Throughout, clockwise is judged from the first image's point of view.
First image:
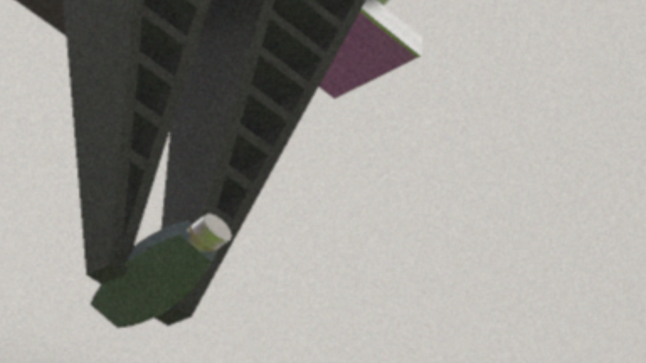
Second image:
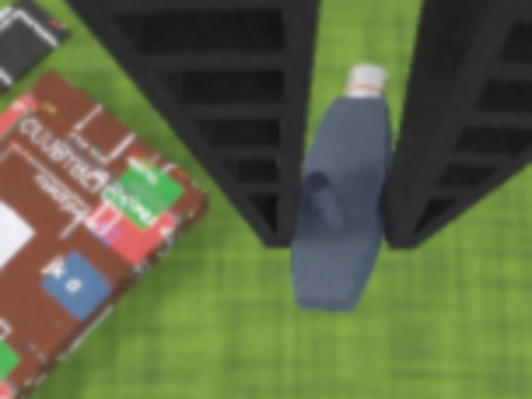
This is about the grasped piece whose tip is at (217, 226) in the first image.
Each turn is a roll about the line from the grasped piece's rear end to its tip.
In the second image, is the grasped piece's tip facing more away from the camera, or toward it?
Away

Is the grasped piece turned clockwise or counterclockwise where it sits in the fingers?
Clockwise

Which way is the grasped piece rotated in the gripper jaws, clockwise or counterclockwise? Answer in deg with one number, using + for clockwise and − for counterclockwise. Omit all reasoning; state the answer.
18
